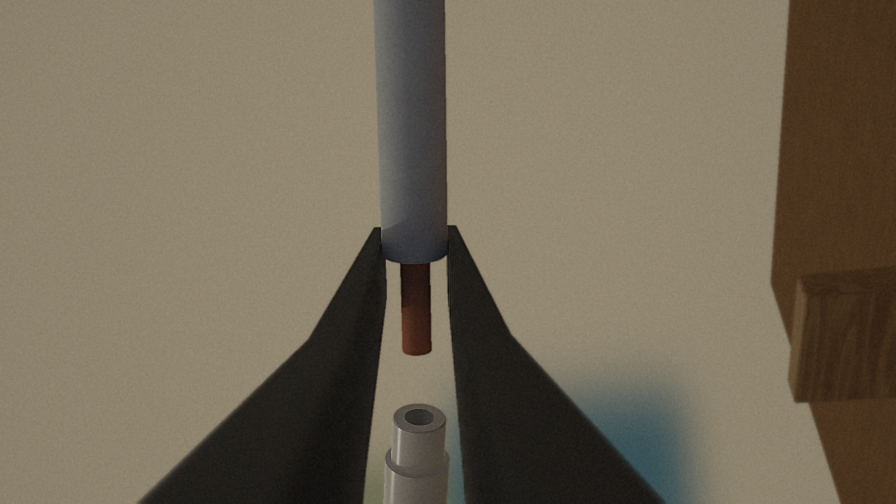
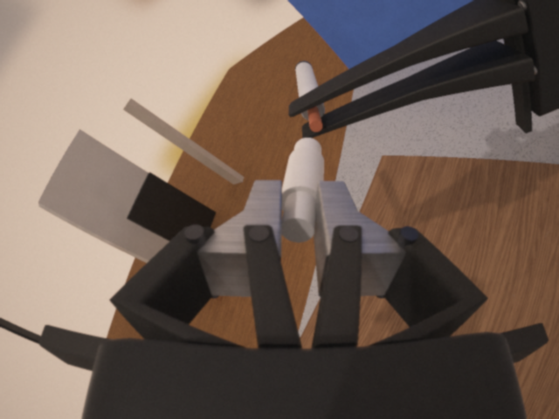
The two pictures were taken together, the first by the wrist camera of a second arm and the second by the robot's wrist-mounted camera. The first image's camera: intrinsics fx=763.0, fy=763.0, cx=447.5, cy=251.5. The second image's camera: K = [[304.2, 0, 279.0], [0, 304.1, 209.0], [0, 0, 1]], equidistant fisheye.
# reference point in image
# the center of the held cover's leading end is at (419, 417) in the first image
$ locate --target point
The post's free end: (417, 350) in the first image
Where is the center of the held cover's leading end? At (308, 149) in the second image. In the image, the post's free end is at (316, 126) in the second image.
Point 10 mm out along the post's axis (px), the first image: (418, 397)
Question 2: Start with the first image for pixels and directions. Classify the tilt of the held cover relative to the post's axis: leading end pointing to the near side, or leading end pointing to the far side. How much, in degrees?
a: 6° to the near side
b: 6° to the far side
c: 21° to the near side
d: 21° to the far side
a
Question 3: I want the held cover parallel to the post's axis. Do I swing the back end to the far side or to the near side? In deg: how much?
6° to the near side
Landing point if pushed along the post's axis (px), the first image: (417, 340)
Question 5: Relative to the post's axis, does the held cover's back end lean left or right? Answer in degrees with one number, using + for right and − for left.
-4
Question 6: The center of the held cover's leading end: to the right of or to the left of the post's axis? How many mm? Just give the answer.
0.2 mm right
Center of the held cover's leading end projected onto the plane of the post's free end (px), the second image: (305, 131)
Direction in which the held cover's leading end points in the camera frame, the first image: [0.06, -0.94, -0.34]
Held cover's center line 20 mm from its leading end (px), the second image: (304, 176)
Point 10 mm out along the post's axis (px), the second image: (318, 136)
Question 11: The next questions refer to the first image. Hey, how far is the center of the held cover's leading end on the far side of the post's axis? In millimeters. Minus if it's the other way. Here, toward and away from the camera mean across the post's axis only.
+5.4
